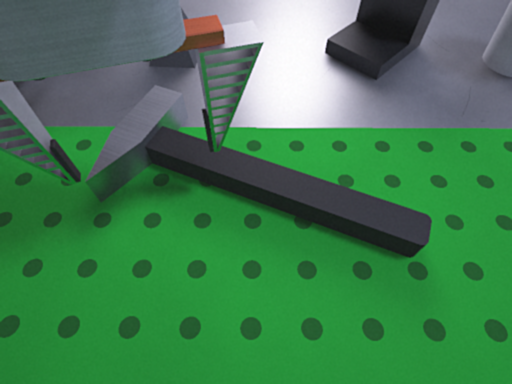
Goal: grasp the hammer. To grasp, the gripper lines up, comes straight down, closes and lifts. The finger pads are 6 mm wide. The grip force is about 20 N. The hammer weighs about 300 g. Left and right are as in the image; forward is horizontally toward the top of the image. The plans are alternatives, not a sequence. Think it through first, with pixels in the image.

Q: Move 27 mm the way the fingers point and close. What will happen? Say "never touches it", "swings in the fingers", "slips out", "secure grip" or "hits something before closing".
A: Open fingertips: [102, 205] and [214, 178]
Their height above the table: 11 mm
Way in: a finger hits the hammer at [213, 171].
Answer: hits something before closing

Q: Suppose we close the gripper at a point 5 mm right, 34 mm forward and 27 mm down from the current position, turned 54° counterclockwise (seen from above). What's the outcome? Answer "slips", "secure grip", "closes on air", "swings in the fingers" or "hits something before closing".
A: Open fingertips: [152, 187] and [198, 114]
Their height above the table: 12 mm
Way in: clear.
The fingers overlap it by 5 mm from their tips.
Width at the pads: 20 mm
Once gripped, the pads press on it head-on.
Weight: about 300 g
Center of mass: [158, 139], 17 mm horizontally from the middle of where it's gripped
The pads can hold that.
Answer: secure grip

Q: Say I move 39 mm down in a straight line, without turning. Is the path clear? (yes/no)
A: Path of the gripper's tip: [147, 163] to [165, 202]
Height above the table: 38 mm to 0 mm
After 22 mm, a finger hits the hammer at [213, 171].
Answer: no
